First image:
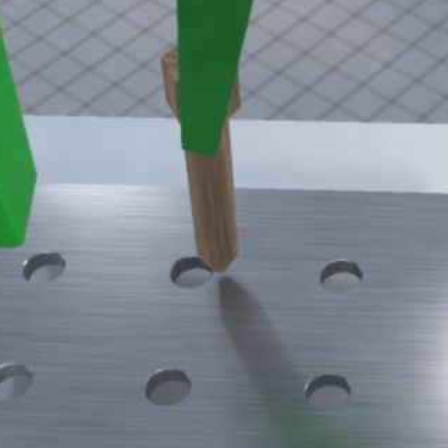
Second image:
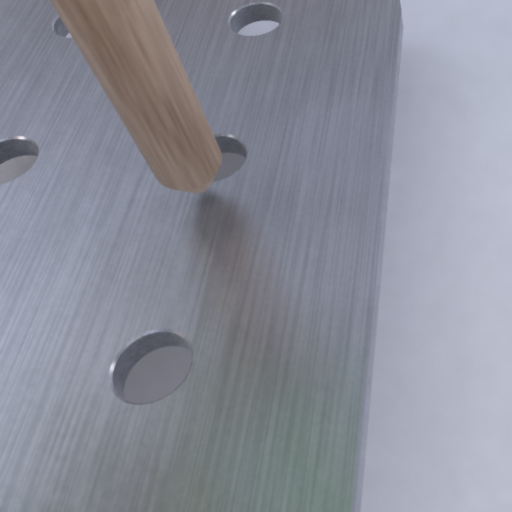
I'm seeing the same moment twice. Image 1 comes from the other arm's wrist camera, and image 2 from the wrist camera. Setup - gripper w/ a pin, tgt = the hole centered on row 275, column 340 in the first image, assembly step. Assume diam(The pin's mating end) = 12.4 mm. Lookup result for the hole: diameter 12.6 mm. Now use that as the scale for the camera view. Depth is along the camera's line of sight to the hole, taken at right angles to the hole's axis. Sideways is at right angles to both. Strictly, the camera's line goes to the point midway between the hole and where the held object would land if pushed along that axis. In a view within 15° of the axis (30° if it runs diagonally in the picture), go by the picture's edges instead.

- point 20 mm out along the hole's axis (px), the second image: [105, 305]
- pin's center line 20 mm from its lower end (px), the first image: [214, 218]
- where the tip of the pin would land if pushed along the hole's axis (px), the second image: [202, 191]
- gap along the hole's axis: 2.5 mm
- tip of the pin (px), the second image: [199, 183]
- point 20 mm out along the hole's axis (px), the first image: [335, 228]
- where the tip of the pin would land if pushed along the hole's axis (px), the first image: [220, 272]
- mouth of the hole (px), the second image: [151, 365]
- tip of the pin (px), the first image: [219, 267]
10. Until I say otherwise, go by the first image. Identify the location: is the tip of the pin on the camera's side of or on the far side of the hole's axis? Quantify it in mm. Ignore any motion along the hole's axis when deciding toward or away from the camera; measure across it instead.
8.9 mm to the far side
